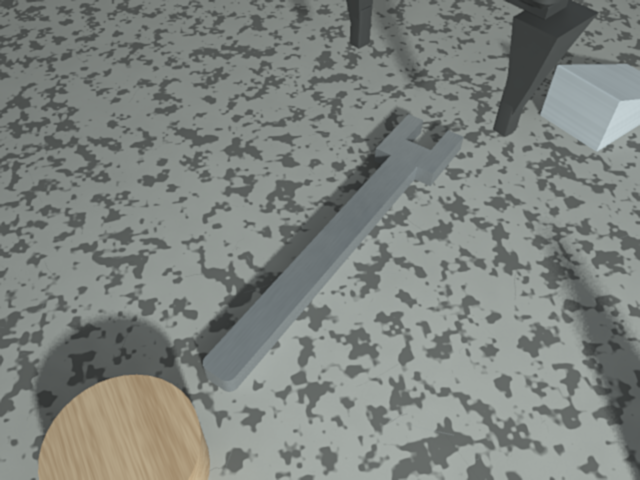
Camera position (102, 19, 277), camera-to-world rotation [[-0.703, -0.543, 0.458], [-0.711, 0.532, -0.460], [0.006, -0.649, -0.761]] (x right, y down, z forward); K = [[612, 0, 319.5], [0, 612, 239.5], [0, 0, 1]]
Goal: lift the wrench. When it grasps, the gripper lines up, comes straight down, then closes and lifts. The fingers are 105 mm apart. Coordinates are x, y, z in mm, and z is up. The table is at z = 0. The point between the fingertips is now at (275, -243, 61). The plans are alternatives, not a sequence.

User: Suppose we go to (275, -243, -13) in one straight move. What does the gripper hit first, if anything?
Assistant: The table

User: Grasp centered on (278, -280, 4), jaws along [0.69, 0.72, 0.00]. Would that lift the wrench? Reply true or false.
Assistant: false

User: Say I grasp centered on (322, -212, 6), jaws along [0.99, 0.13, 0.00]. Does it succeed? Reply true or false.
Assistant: false

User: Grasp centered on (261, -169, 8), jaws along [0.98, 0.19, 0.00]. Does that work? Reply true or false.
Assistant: true

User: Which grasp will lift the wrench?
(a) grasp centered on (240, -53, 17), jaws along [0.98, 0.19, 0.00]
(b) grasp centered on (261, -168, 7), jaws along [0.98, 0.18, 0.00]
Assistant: (b)
